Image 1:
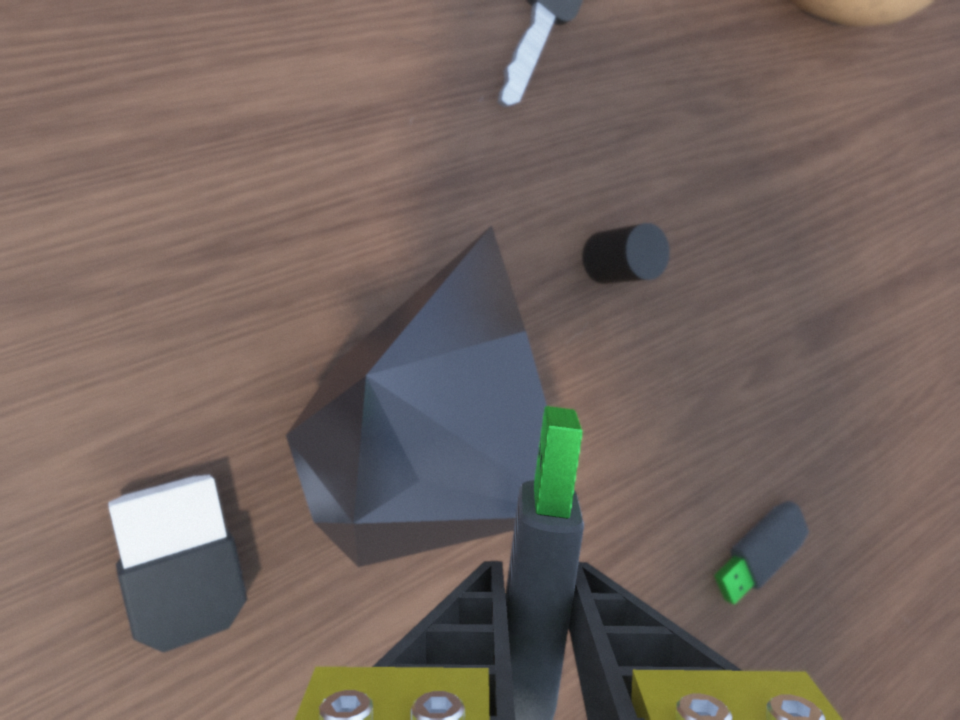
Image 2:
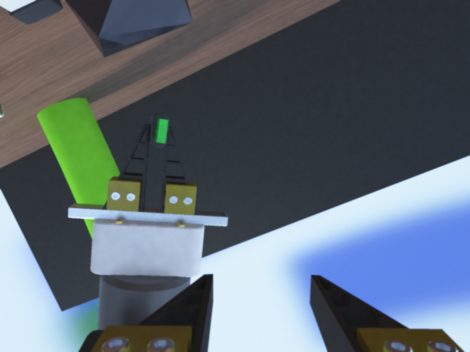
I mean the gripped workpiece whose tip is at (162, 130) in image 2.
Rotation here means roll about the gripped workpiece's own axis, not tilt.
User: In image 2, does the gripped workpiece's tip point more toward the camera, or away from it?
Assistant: Toward
